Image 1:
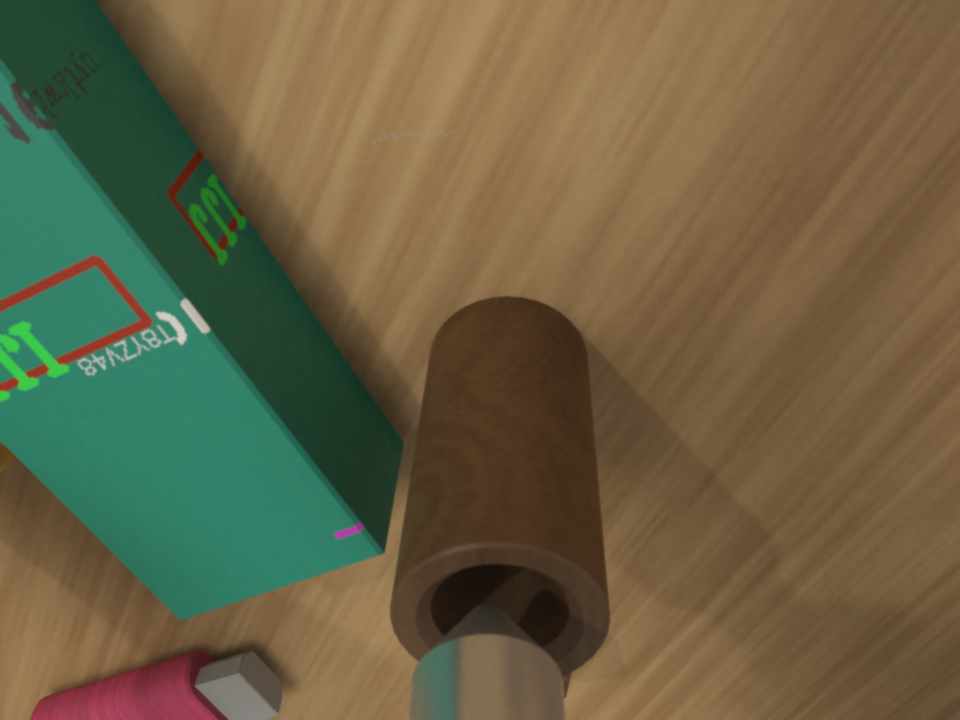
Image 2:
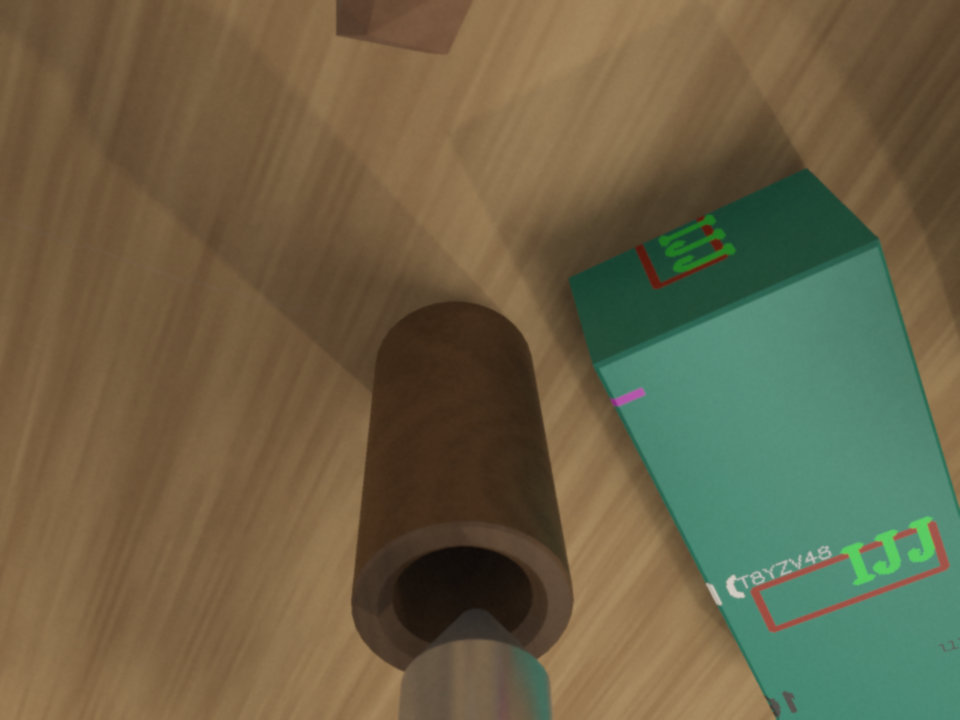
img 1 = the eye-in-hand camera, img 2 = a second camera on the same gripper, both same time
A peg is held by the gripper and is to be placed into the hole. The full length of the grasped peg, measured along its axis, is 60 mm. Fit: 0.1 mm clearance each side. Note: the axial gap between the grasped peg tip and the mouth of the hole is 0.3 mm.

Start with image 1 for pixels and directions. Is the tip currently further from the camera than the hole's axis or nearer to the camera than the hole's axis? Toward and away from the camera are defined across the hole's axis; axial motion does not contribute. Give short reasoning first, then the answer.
Image 1: tip at (486, 615), hole at (499, 622)
Image 2: tip at (476, 619), hole at (463, 609)
Let g be the gap along the axis, d the offset away from image 1's camera, and s the offset to the right in image 1
s ≈ -1.5 mm
In image 1 it looks -0.7 mm out along the axis: 0.77 g + 0.63 d + 0.01 s = -0.7
In image 2 it looks 1.2 mm out along the axis: 0.72 g - 0.7 d - 0.03 s = 1.2
Solving: g = 0.3 mm, d = -1.4 mm
Answer: Nearer
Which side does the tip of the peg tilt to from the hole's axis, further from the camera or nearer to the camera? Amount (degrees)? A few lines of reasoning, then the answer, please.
Tip at (486, 615)
10 mm back along its center line: (486, 687)
If it were straight, that would be at (482, 689)
The difference has a component of 2.1 px nearer to the camera
At about 5.77 px/mm, that's 2.1 / 5.77 = 0.4 mm
Its tail end leans asin(0.4 / 10) = 2° that way, so its tip points further from the camera
Answer: Further, 2°
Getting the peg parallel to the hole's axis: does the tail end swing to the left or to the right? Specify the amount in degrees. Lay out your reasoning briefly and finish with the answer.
Tip at (486, 615)
10 mm back along its center line: (486, 687)
If it were straight, that would be at (482, 689)
The difference has a component of 4.0 px to the right
At about 9.34 px/mm, that's 4.0 / 9.34 = 0.4 mm
Its tail end leans asin(0.4 / 10) = 2° that way, so its tip points to the left
Answer: Left, 2°
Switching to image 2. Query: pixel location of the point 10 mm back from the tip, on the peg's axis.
(475, 692)
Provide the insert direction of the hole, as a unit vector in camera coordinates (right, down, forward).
[-0.04, -0.51, 0.86]
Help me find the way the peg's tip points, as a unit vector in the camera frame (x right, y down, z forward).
[0.00, -0.54, 0.84]
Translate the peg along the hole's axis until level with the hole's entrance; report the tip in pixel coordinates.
(476, 618)
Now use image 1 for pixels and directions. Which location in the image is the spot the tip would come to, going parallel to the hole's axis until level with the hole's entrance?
(486, 613)
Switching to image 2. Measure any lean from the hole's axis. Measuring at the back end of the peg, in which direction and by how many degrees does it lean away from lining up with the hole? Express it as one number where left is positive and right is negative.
+3°
